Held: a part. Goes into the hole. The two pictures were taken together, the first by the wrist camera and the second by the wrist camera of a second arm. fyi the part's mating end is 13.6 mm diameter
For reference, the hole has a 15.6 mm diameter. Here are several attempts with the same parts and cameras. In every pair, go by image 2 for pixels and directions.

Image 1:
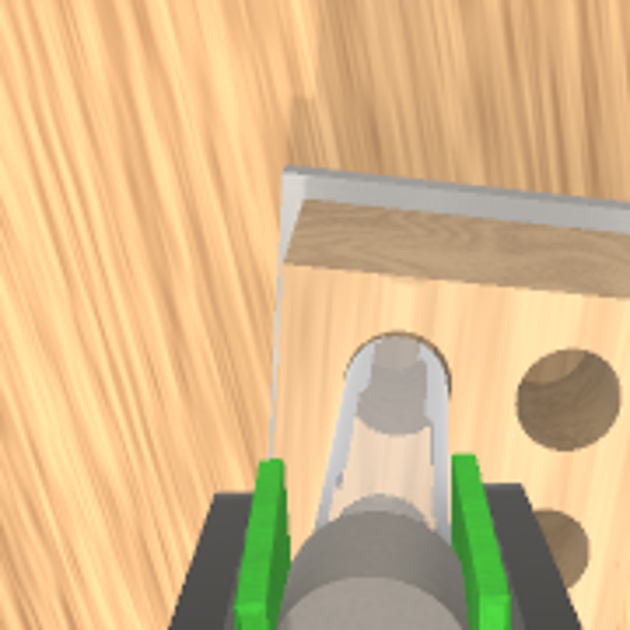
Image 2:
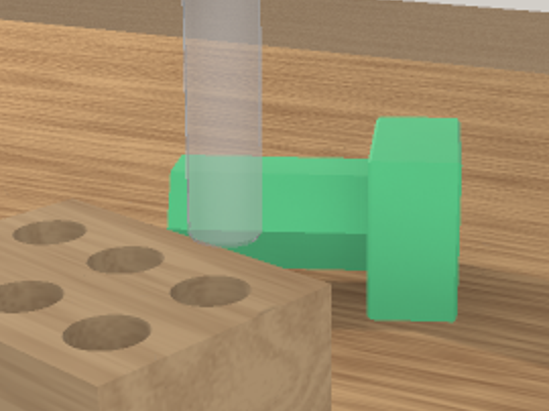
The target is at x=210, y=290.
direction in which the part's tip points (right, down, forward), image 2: [-0.03, 0.94, 0.34]
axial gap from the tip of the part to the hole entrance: 11.7 mm

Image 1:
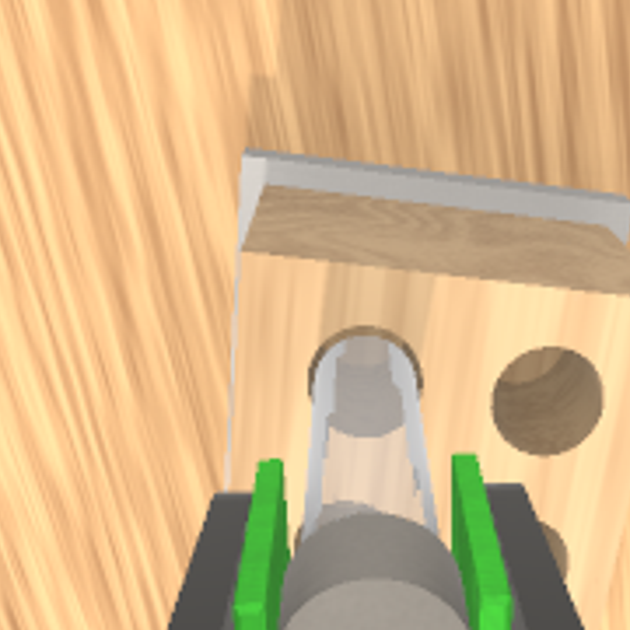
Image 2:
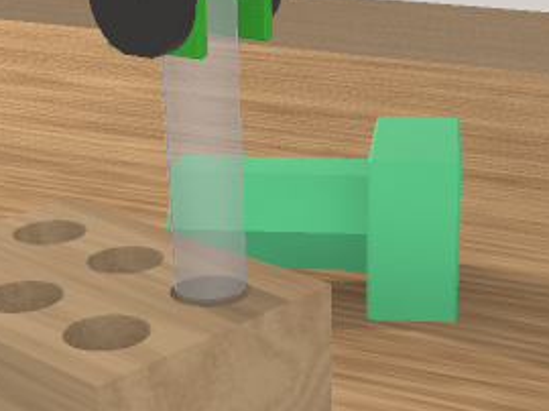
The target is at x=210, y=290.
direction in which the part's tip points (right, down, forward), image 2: [-0.01, 0.93, 0.37]
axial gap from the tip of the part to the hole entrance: 0.1 mm

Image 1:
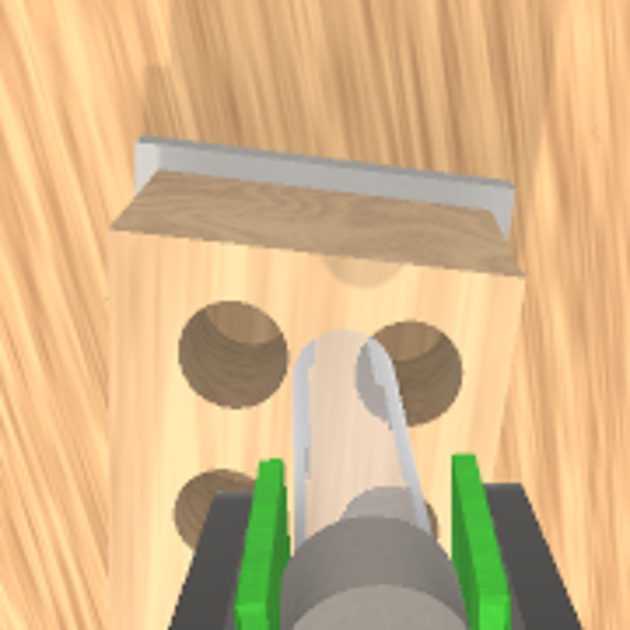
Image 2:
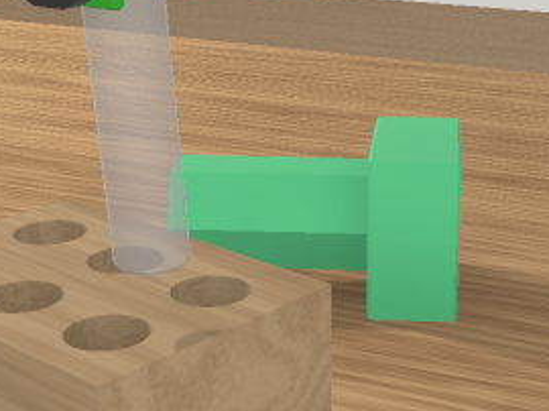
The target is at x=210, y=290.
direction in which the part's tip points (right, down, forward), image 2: [0.03, 0.92, 0.39]
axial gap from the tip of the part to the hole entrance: 11.0 mm

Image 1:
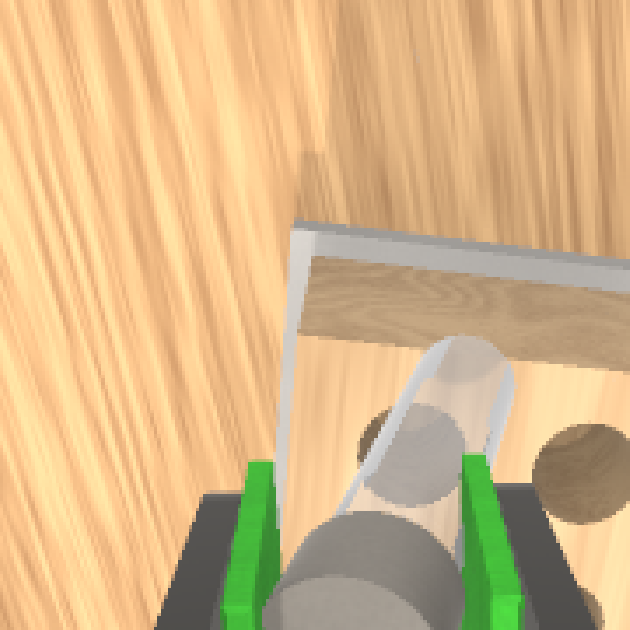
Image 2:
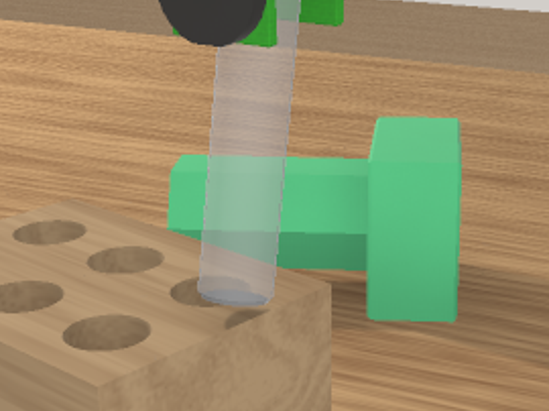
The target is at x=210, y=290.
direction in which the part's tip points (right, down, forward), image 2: [-0.11, 0.97, 0.20]
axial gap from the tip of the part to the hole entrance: 3.7 mm

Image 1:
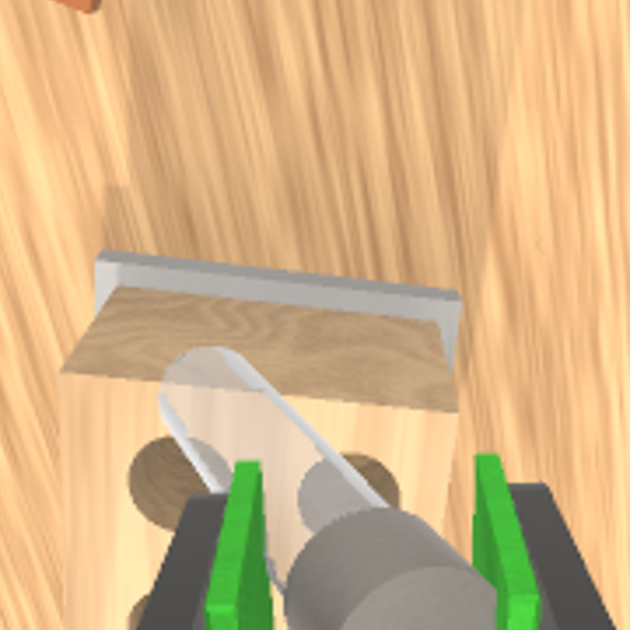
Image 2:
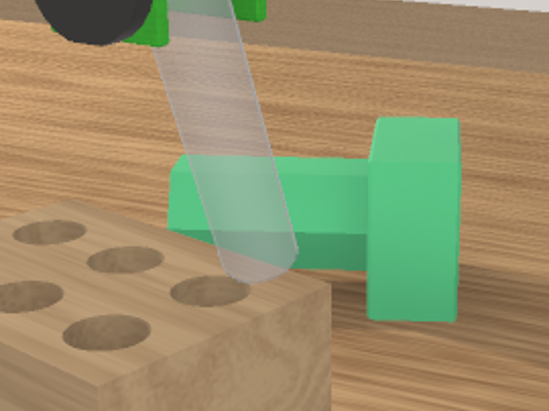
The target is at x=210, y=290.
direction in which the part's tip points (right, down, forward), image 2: [0.17, 0.77, 0.62]
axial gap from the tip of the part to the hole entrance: 12.2 mm
